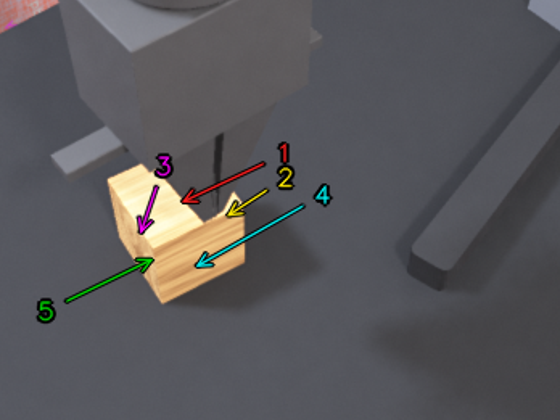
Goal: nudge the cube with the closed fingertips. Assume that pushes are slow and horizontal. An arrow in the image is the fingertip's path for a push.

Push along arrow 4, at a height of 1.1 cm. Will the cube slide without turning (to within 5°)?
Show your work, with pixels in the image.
The push goes from (302, 206) to (197, 265).
In the image, it goes mostly left.
The center of mass is at (178, 222). Projected to the push's height, it's at (180, 239).
The push's line passes below the center of mass.
Pushing left, below the center of mass, turns it clockwise.
Answer: No.
